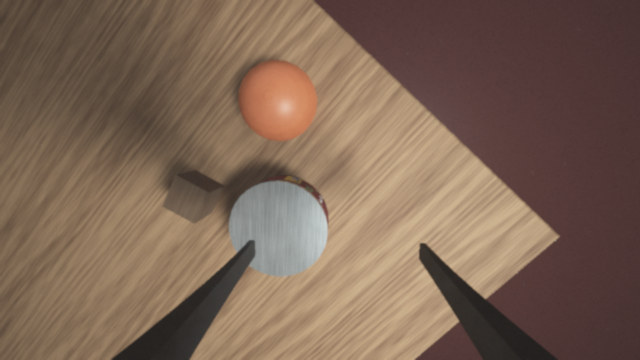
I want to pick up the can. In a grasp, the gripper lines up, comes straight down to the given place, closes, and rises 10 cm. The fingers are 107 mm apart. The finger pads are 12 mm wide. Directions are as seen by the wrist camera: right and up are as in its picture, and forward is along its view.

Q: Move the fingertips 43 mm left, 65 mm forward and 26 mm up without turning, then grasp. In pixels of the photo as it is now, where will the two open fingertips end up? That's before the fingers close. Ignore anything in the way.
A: (226, 200) and (343, 201)

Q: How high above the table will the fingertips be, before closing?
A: 17 mm

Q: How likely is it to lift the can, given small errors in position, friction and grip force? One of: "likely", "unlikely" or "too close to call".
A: too close to call
